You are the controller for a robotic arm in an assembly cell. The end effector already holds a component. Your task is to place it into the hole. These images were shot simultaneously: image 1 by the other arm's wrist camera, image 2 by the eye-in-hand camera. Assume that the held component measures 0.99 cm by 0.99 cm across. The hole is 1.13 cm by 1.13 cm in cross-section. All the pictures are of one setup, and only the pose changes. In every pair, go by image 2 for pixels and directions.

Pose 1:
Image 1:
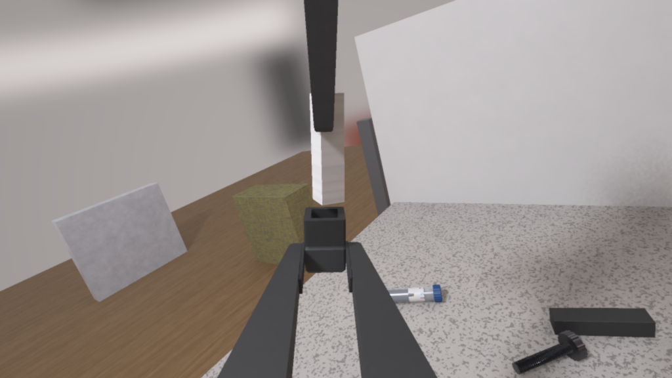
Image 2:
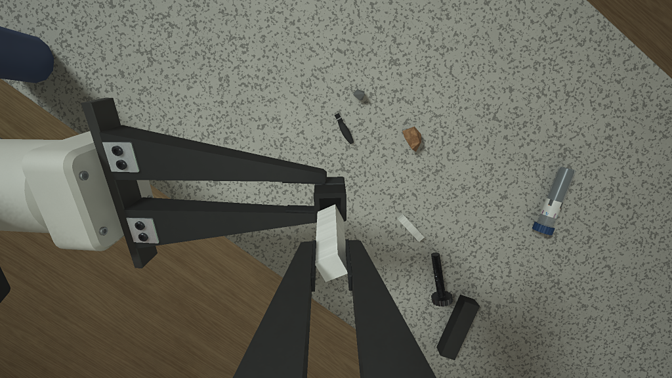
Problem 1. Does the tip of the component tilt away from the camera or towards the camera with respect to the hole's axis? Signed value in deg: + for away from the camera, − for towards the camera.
0
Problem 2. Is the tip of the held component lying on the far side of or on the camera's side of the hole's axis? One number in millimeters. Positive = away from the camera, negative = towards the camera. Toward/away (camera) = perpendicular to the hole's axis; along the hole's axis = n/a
2
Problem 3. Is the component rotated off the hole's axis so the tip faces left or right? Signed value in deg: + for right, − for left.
0
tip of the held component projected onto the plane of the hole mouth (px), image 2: (330, 210)
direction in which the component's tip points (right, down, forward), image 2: [-0.02, -0.41, 0.91]

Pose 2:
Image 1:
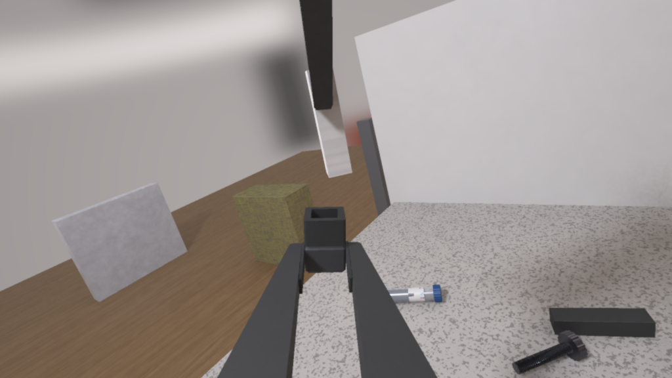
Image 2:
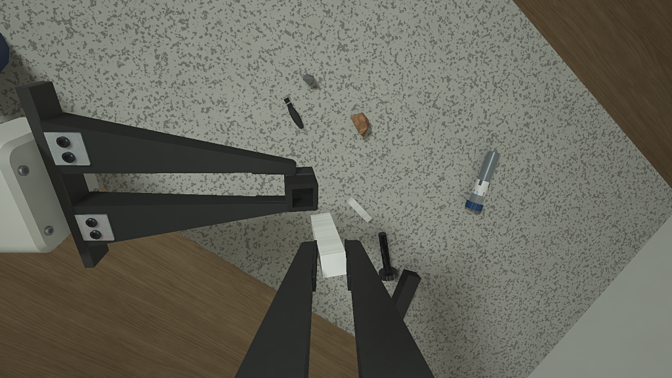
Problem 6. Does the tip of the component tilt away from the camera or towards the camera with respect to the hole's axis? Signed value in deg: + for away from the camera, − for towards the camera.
11
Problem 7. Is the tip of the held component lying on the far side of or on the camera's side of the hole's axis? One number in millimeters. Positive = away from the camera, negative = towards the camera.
8
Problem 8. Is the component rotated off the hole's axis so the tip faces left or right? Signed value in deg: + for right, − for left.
0
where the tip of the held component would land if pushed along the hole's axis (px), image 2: (316, 207)
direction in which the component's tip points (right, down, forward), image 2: [-0.16, -0.29, 0.94]

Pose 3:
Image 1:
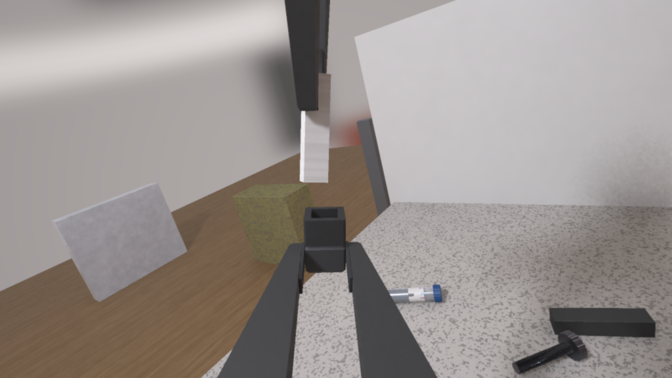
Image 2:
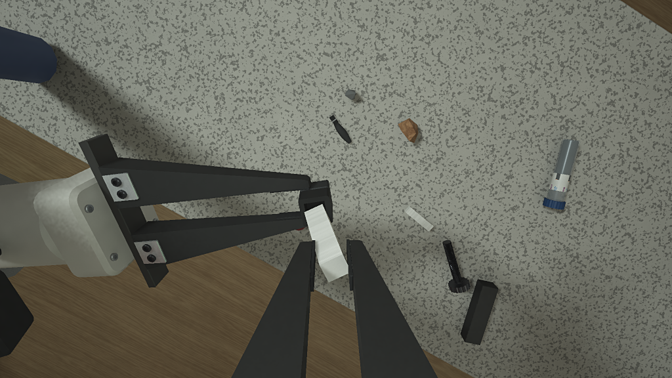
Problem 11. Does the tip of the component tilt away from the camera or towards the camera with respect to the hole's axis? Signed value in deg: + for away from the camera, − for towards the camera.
0
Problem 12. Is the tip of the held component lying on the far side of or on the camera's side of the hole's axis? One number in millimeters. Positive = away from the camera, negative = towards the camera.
-5
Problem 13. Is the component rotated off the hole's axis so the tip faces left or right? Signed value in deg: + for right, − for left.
-11
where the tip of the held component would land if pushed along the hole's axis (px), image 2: (317, 204)
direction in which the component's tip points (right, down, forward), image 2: [-0.22, -0.41, 0.88]

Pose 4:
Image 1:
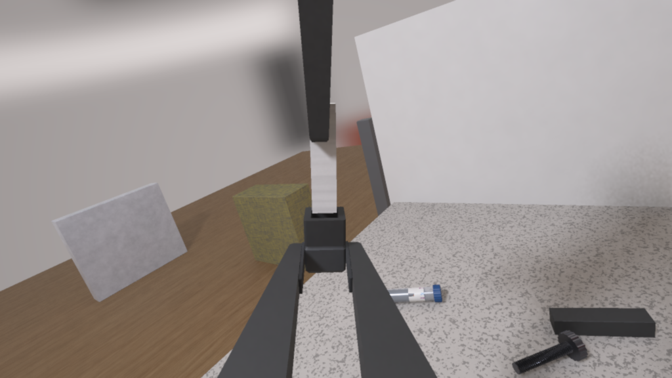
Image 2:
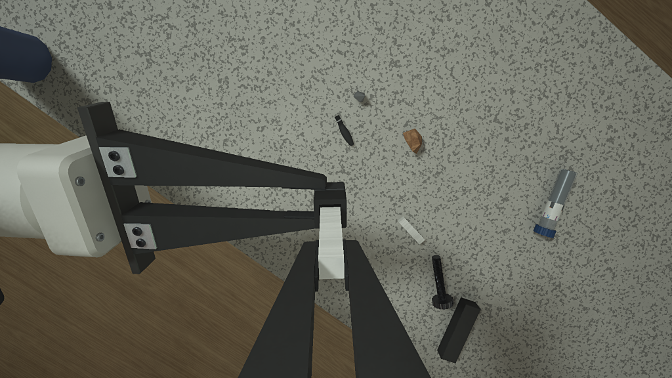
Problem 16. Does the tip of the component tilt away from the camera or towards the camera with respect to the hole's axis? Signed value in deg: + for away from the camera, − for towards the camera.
0
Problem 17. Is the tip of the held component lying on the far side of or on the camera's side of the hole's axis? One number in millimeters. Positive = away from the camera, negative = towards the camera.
0
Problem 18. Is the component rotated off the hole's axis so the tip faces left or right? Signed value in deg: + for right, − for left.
0
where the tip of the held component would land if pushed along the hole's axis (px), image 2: (330, 214)
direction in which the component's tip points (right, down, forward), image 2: [-0.02, -0.41, 0.91]

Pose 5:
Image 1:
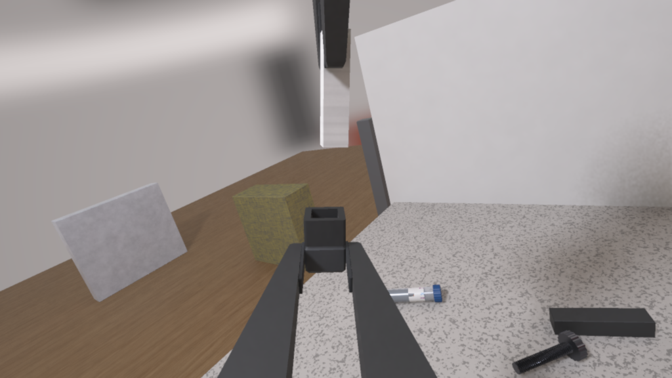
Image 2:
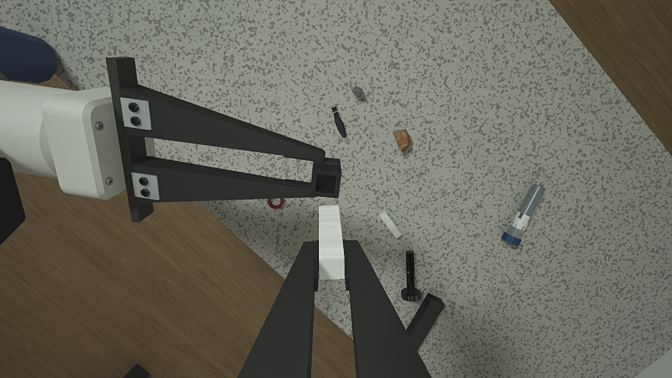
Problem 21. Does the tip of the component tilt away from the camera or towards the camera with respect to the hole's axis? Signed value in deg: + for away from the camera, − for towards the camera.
-2
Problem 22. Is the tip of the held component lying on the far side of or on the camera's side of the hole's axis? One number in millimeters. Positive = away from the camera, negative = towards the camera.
4
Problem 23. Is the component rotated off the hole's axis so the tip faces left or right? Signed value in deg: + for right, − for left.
-1
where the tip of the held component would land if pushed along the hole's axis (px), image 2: (328, 191)
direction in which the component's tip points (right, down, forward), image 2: [-0.05, -0.44, 0.90]
